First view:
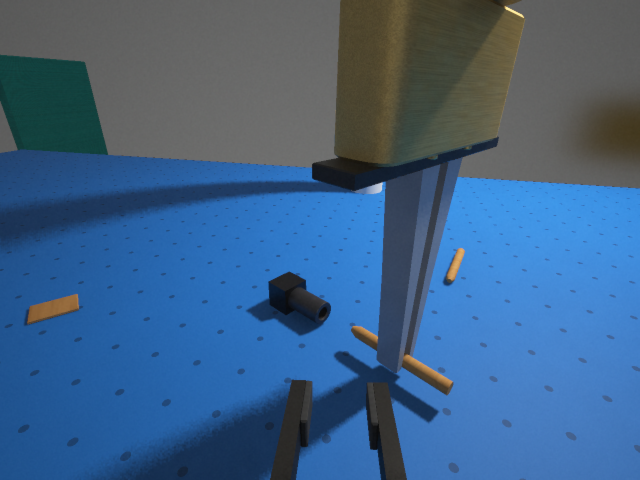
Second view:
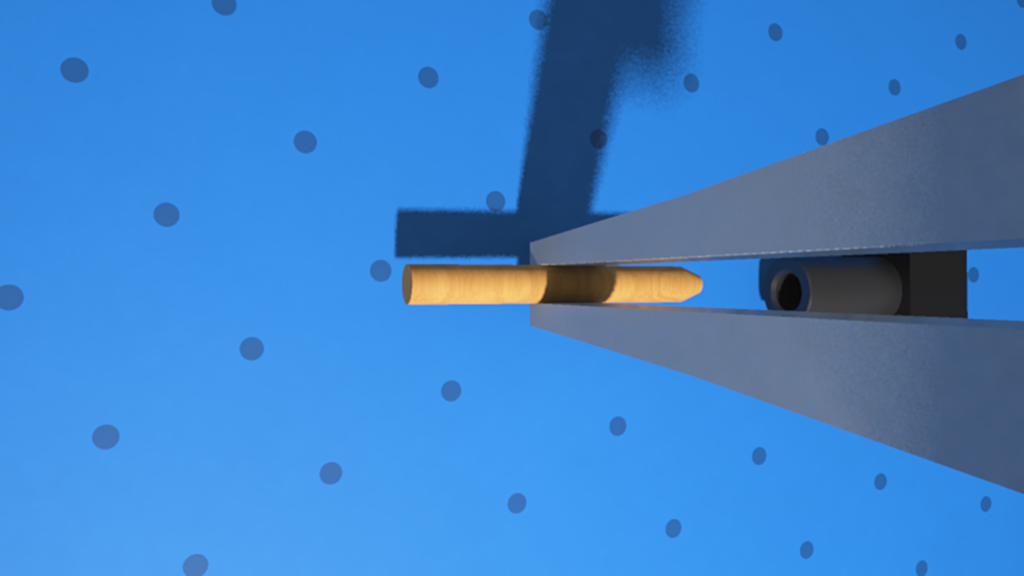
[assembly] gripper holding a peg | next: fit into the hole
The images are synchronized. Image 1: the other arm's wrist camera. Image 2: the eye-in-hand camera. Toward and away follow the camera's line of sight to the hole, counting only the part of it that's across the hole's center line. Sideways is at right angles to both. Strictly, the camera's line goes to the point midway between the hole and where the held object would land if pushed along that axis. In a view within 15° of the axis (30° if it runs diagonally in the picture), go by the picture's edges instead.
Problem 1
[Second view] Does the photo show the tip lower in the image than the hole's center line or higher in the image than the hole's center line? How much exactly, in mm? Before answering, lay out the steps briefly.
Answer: Tip at [697, 284], hole at [785, 292]
Gap along the axis ≈ 29.3 mm
Pushed straight in, it lands at [797, 282]
Its miss has a component of 9.8 px toward the top of the picture
Scale that way ≈ 4.05 px/mm
Offset = 9.8 / 4.05 = 2.4 mm
So: higher, 2.4 mm
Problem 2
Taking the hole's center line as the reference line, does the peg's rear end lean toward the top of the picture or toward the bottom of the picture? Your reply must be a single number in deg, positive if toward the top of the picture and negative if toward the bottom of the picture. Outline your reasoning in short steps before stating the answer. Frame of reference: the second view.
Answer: Tip at [697, 284]
50 mm back along its center line: [495, 284]
If it were straight, that would be at [497, 288]
The difference has a component of 4.3 px toward the top of the picture
At about 4.8 px/mm, that's 4.3 / 4.8 = 0.9 mm
Its rear end leans asin(0.9 / 50) = 1° that way, so its tip points toward the bottom of the picture
So: 1
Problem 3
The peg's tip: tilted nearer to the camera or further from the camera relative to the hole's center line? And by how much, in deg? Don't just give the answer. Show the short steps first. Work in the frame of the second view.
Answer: Tip at [697, 284]
50 mm back along its center line: [495, 284]
If it were straight, that would be at [497, 288]
The difference has a component of 1.9 px further from the camera
At about 1.8 px/mm, that's 1.9 / 1.8 = 1.1 mm
Its rear end leans asin(1.1 / 50) = 1° that way, so its tip points nearer to the camera
So: nearer, 1°
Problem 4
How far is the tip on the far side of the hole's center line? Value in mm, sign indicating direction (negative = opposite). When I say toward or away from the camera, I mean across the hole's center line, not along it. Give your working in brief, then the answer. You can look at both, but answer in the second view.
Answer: The second view: tip at [697, 284], hole at [785, 292]
The first view: tip at [352, 328], hole at [323, 313]
Let g be the gap along the axis, d the offset away from the second view's camera, and s the offset downward in the second view
s ≈ -2.4 mm
In the second view it looks 19.4 mm out along the axis: 0.75 g + 0.66 d = 19.4
In the first view it looks -1.1 mm across the axis (down is positive): 0.69 d - 0.73 s = -1.1
Solving: g = 29.5 mm, d = -4.1 mm
So: -4.1
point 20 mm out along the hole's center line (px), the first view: [344, 325]
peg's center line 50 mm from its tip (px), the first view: [419, 369]
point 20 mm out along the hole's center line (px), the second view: [720, 293]
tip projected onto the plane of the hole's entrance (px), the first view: [321, 310]
